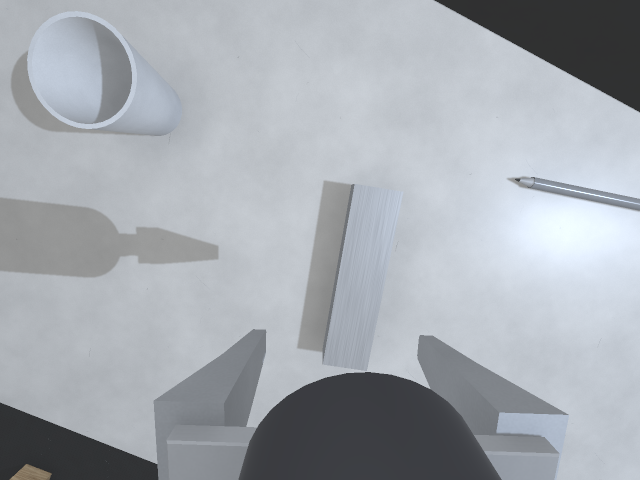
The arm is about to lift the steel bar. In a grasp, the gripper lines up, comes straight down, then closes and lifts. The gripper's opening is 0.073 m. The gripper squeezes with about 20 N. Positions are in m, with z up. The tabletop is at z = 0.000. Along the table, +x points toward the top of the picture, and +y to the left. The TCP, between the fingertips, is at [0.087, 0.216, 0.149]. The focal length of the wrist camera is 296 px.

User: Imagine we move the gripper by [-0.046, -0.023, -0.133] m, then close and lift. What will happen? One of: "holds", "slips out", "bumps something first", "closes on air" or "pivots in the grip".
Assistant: pivots in the grip
